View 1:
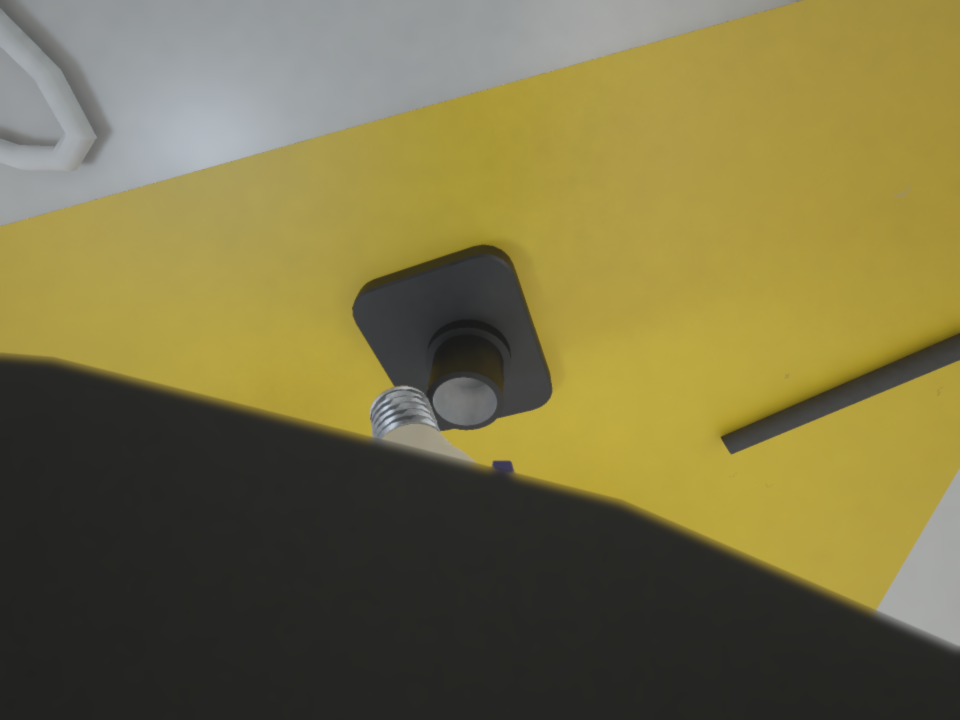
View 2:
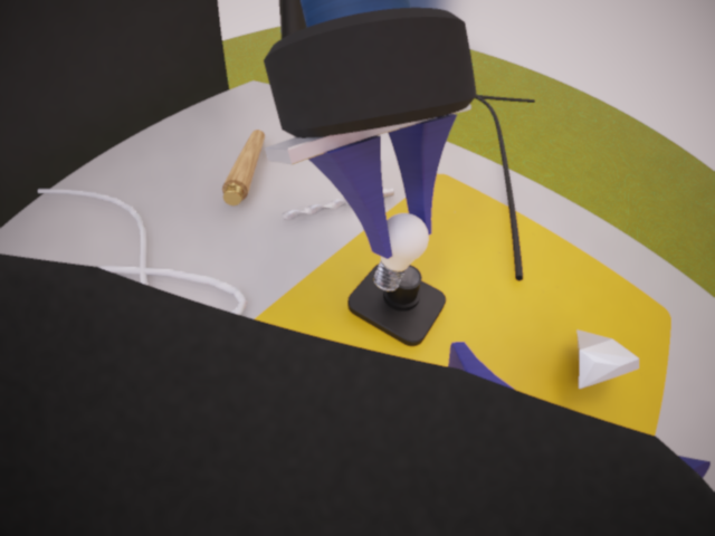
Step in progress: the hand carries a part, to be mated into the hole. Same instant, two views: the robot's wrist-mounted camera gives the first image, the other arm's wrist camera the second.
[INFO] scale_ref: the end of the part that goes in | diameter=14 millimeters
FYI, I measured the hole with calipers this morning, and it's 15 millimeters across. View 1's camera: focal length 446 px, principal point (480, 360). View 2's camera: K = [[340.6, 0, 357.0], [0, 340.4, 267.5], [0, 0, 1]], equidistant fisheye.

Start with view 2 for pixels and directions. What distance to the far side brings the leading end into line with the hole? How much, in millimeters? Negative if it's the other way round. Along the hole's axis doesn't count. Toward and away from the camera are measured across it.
10.5

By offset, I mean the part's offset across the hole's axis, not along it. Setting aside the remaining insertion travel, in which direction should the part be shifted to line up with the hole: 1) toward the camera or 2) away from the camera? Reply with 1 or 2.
2
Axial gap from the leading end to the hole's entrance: 3.5 mm
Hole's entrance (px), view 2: (405, 276)

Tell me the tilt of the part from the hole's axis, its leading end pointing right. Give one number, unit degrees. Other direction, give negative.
-10.2
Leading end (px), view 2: (385, 283)
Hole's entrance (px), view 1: (464, 402)

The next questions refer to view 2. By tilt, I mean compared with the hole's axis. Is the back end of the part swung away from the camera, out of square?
Yes

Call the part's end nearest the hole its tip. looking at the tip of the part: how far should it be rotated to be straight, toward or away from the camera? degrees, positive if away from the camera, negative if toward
+16.9°
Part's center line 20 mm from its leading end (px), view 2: (397, 252)
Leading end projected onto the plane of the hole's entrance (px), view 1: (402, 398)
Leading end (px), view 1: (399, 408)
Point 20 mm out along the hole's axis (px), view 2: (411, 251)

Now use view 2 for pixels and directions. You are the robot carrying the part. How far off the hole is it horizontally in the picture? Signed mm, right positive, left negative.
-10.3 mm

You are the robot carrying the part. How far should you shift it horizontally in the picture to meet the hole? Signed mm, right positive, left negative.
+10.3 mm
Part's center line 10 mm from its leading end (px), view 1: (407, 437)
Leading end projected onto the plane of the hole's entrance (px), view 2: (384, 287)
